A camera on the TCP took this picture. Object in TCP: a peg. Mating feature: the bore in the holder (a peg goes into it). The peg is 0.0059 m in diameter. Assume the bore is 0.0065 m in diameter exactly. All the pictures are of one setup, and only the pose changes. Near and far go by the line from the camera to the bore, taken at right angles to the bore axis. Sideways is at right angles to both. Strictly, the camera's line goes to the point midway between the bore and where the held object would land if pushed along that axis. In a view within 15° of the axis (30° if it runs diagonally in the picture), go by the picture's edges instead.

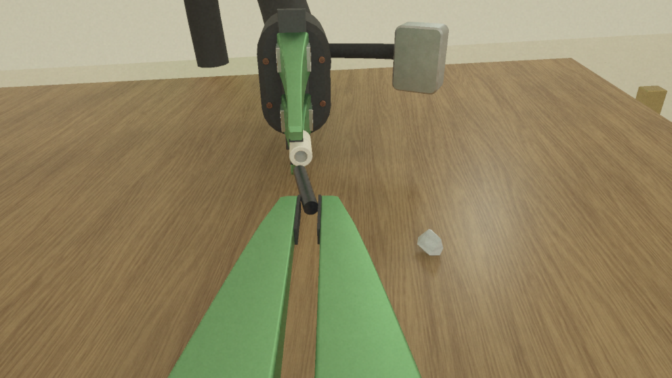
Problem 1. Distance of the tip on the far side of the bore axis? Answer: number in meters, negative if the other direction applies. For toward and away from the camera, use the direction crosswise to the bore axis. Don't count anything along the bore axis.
-0.004

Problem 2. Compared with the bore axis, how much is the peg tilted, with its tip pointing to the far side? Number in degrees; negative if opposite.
3.6

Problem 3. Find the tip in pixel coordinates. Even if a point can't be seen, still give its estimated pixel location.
[299, 171]

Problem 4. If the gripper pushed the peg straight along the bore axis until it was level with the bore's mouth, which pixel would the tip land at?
[299, 149]

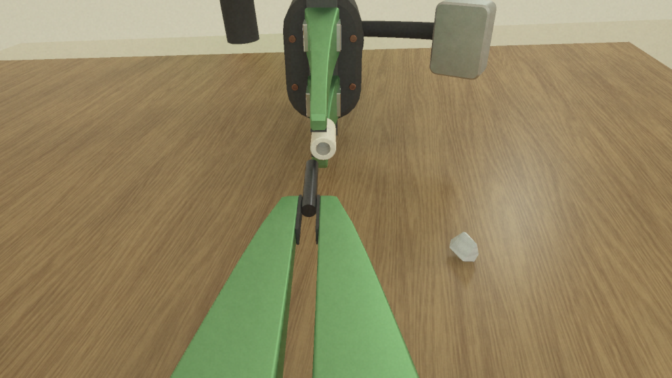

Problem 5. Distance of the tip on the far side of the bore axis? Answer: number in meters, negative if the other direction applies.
0.006

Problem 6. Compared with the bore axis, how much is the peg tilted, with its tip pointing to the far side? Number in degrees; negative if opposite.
0.0

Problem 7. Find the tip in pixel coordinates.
[312, 165]

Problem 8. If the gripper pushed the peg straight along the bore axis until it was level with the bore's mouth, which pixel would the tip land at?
[312, 161]

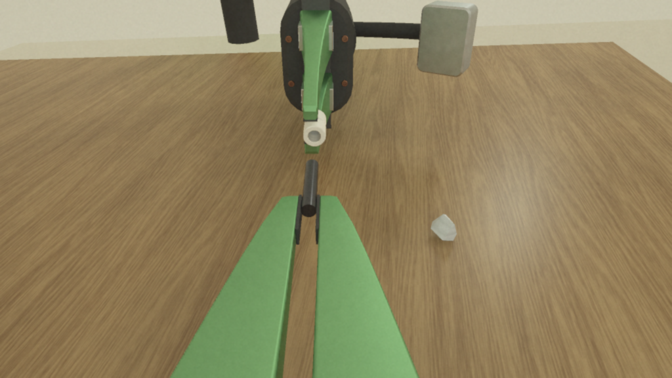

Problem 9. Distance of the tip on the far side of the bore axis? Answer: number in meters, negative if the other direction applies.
0.000

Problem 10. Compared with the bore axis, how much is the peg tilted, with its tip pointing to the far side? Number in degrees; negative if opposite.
0.0

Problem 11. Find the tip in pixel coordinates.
[312, 165]

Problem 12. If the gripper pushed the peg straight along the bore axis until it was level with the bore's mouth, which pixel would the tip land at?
[314, 136]

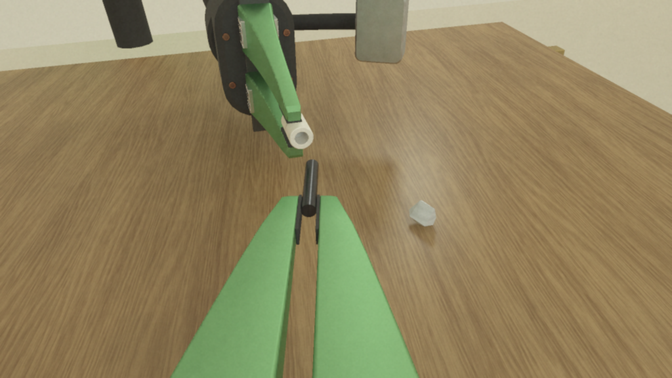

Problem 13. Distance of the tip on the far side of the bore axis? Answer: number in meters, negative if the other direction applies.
0.006

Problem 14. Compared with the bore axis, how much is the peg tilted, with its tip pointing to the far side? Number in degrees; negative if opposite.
6.4

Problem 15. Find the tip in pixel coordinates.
[312, 165]

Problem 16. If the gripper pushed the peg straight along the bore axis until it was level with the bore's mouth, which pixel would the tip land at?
[304, 149]

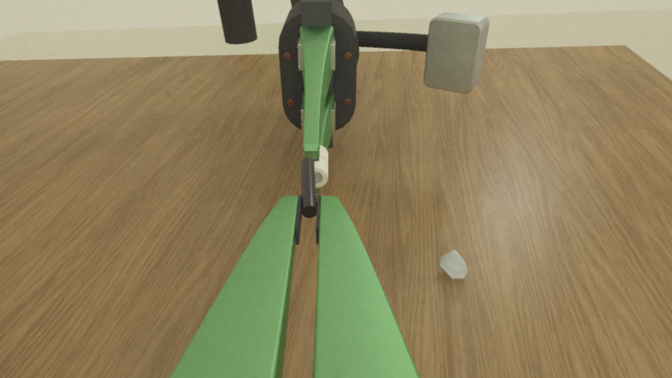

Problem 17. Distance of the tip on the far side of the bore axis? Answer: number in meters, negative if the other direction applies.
-0.009

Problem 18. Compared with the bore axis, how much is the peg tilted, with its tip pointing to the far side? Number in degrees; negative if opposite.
-1.0

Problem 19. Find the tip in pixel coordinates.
[307, 162]

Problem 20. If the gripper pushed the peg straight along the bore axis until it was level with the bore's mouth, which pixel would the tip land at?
[307, 159]

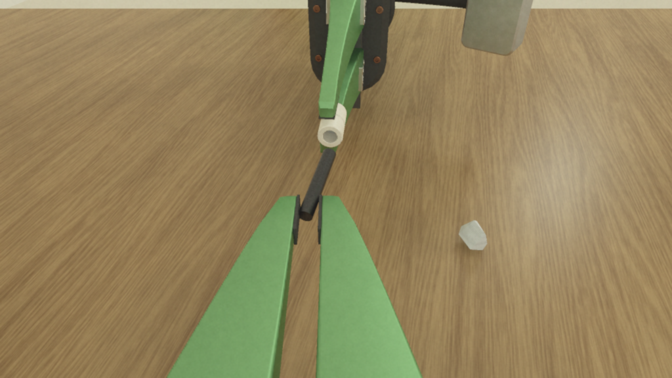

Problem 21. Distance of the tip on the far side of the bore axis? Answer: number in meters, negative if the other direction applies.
0.002

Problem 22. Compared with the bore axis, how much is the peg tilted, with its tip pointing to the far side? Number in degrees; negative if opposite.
-11.3

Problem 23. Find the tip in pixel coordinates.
[329, 153]

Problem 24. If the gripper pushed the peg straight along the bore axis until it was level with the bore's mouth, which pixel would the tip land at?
[331, 141]

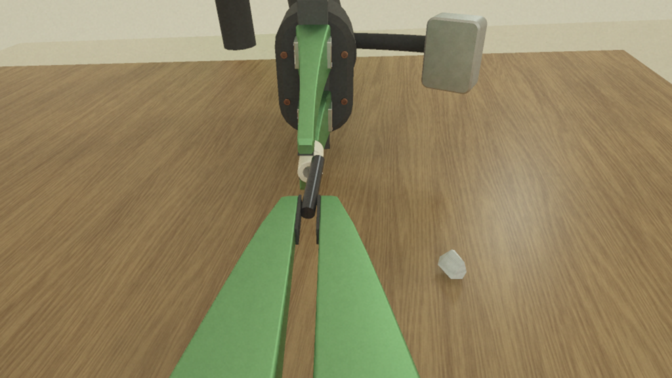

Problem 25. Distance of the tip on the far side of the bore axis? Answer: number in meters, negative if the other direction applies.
-0.007

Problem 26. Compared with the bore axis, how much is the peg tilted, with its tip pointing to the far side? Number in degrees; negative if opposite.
-6.2

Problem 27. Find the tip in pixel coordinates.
[318, 160]

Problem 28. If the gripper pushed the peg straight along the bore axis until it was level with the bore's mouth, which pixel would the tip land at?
[318, 159]

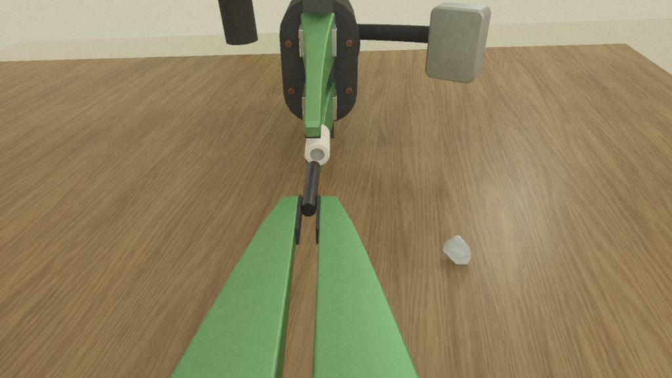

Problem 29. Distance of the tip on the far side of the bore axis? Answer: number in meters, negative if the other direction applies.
0.003

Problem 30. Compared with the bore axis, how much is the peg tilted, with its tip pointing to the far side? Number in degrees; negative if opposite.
1.9

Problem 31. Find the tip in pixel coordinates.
[313, 166]

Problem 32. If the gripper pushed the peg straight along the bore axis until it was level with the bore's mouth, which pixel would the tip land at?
[314, 161]
